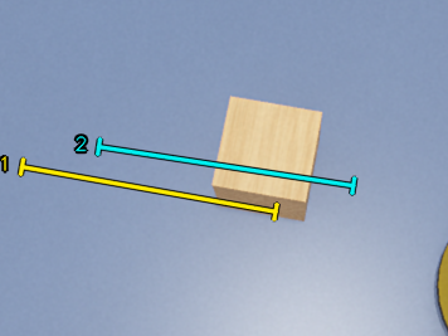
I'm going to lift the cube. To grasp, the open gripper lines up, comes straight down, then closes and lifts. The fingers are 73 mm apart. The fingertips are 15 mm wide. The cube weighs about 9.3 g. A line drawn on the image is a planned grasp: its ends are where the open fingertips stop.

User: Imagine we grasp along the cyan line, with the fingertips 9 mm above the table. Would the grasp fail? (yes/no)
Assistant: no
